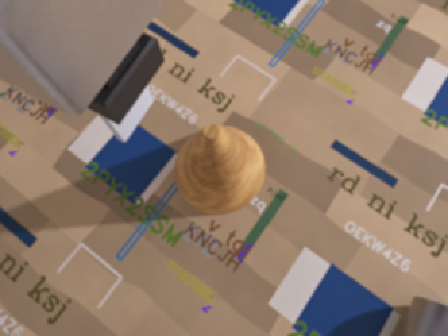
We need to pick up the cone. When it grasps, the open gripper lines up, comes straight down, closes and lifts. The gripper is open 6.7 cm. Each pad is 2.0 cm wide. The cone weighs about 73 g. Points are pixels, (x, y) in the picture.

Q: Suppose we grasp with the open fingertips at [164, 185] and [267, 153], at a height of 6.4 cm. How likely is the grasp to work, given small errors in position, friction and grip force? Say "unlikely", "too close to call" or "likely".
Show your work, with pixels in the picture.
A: Way in: clear.
The fingers overlap it by 0.9 cm from their tips.
They only catch its edge, so the first finger pushes it aside.
Answer: unlikely
